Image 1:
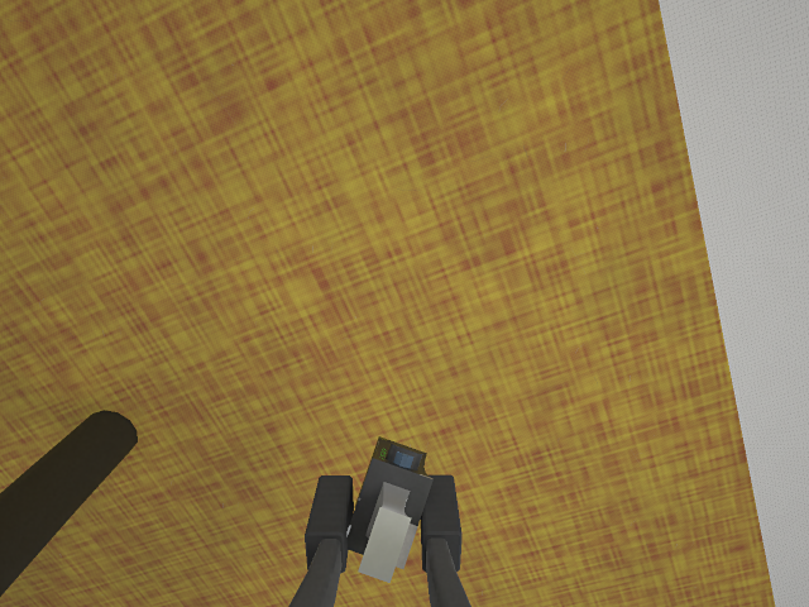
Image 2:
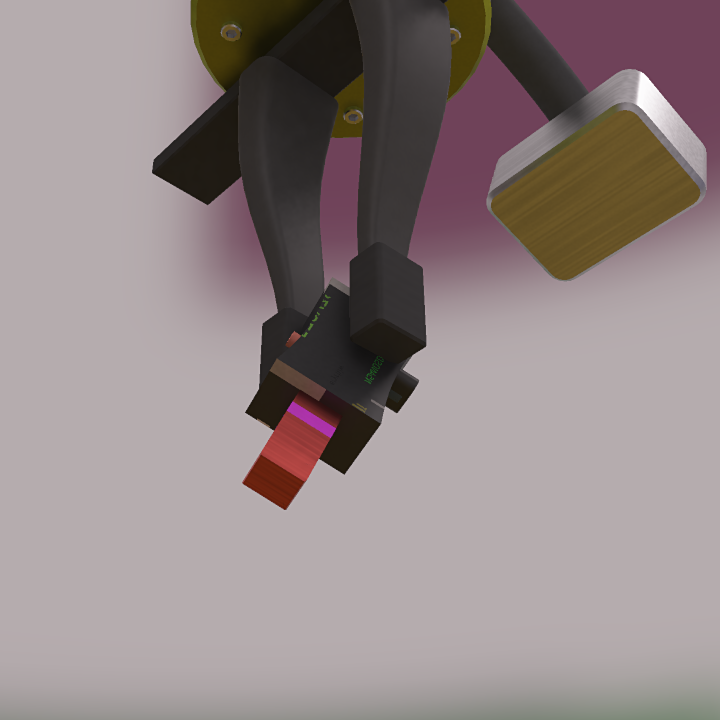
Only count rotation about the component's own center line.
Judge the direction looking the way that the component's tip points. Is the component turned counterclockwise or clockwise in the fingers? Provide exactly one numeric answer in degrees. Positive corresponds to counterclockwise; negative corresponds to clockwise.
-19
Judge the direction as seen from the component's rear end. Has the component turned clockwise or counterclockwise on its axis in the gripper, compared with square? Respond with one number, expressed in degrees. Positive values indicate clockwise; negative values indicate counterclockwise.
19
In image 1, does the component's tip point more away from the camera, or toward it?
Away
